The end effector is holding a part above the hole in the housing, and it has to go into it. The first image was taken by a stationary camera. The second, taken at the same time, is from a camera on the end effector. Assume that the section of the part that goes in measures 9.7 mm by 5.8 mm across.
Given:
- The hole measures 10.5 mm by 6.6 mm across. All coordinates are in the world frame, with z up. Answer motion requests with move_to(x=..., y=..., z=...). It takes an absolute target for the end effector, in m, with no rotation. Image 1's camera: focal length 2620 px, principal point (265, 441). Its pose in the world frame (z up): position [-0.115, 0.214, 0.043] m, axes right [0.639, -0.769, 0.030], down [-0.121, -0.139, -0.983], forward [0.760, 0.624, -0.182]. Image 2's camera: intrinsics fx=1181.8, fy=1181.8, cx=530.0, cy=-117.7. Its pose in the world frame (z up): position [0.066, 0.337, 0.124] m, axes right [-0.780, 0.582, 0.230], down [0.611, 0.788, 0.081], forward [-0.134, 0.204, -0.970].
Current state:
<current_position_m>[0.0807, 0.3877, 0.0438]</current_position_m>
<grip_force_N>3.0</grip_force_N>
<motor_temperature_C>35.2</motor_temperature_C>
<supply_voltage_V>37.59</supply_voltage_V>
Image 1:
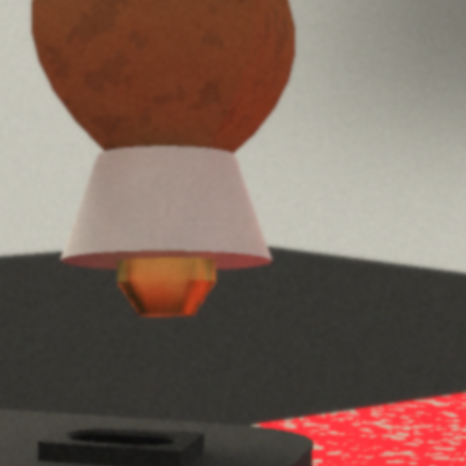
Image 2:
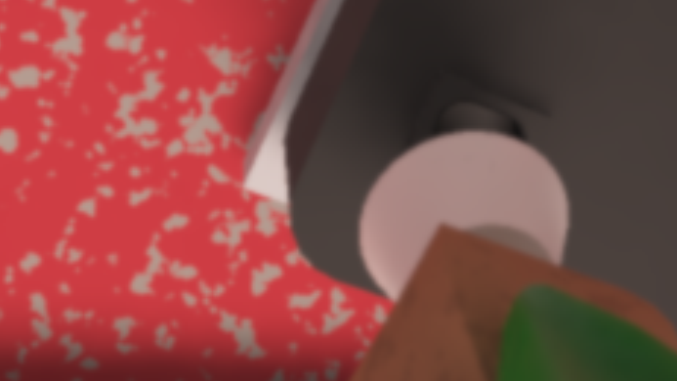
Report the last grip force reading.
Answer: 3.0 N

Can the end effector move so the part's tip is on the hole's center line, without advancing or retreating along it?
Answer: move_to(x=0.0756, y=0.3886, z=0.0438)
